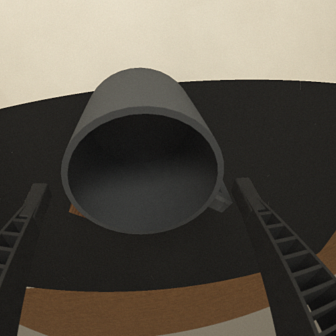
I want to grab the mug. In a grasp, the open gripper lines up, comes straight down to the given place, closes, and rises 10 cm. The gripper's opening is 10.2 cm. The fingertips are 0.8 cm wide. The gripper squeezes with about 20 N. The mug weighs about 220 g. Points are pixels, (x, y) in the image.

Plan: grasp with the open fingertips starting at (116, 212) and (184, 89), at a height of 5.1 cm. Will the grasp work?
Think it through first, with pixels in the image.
Way in: clear.
The fingers overlap it by 2.7 cm from their tips.
Width at the pads: 8.5 cm
Once gripped, the pads press on it head-on.
Weight: about 220 g
Center of mass: (147, 143), 0.2 cm horizontally from the middle of where it's gripped
The pads can hold that.
Answer: Yes.
